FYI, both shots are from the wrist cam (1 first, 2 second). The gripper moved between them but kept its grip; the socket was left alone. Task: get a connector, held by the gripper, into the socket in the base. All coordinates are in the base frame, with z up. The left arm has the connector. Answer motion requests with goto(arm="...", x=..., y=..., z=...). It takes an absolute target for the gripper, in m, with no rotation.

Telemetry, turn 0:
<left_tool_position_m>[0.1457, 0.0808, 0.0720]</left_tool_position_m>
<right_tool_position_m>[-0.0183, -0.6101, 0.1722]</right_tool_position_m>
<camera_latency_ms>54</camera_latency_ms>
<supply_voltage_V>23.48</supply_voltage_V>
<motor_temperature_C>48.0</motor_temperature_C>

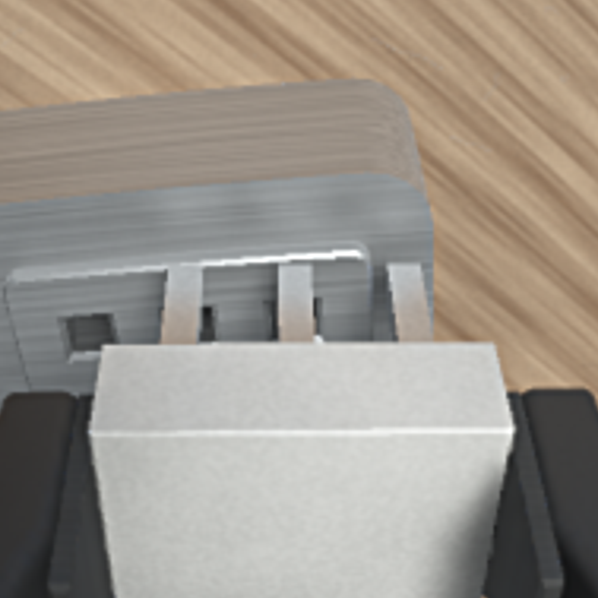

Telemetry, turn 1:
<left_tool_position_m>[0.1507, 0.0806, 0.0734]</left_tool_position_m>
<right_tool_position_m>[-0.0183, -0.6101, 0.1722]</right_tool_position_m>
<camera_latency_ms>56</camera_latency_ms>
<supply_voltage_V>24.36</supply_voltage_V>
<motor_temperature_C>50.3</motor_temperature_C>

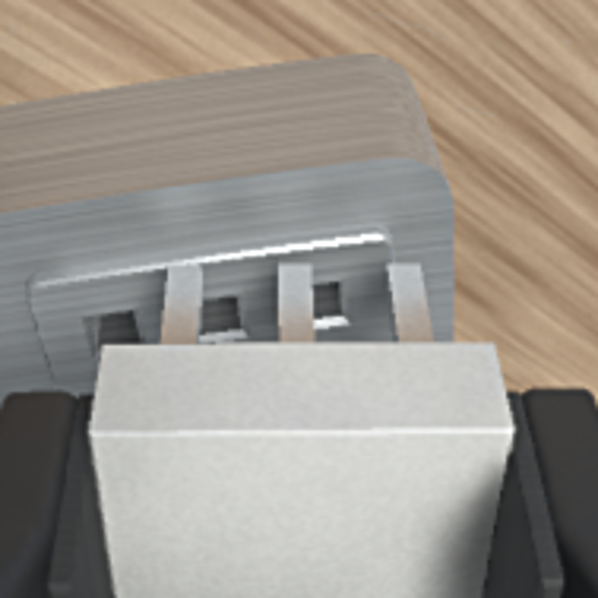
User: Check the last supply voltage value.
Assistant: 24.36 V

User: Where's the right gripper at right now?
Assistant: [-0.0183, -0.6101, 0.1722]

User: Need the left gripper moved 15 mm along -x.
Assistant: goto(arm="left", x=0.1357, y=0.0806, z=0.0734)
